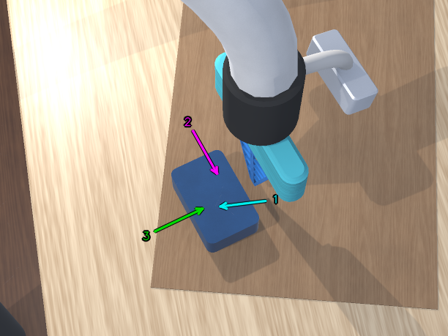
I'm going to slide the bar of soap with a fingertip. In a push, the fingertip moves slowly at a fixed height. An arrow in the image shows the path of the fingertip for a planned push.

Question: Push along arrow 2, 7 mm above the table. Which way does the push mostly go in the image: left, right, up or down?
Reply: down

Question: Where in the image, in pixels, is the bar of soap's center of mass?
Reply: (214, 200)

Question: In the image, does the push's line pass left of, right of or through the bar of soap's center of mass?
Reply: Right of it

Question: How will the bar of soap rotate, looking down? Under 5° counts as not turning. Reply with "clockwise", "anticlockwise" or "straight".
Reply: clockwise
